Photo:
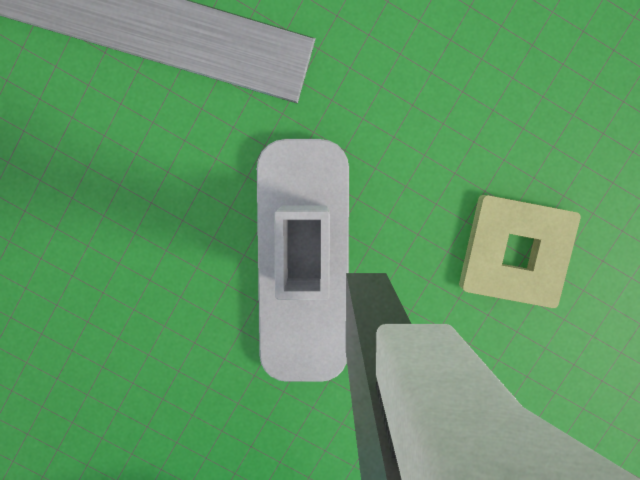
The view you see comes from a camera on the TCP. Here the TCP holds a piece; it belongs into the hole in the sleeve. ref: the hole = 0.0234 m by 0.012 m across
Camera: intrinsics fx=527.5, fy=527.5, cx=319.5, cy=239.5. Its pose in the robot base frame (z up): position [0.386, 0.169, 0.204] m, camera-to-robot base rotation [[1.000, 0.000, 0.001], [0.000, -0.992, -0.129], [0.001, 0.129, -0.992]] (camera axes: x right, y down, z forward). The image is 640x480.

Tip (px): [365, 312]
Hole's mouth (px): [302, 255]
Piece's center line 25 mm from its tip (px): [374, 347]
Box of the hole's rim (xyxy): [283, 219, 320, 291]
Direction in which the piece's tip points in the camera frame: [0.00, -0.19, 0.98]
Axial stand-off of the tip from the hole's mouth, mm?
Can't tell exactly when looking along the axis: probably 23 to 41 mm. A side view would settle it.
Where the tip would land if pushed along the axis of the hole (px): [358, 290]
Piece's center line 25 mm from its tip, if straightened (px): [375, 341]
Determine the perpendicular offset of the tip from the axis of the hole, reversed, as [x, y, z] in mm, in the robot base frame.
[-18.3, 11.4, 0.0]
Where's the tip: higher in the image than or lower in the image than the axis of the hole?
Lower
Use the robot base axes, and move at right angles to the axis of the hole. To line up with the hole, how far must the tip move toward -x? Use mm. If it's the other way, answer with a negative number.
18.3
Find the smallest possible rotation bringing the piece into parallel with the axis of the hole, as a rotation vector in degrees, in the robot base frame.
[-3, 0, 0]
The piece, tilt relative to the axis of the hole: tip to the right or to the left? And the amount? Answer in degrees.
Right, 0.1°
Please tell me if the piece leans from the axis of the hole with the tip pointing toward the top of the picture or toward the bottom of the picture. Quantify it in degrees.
Up, 3.3°
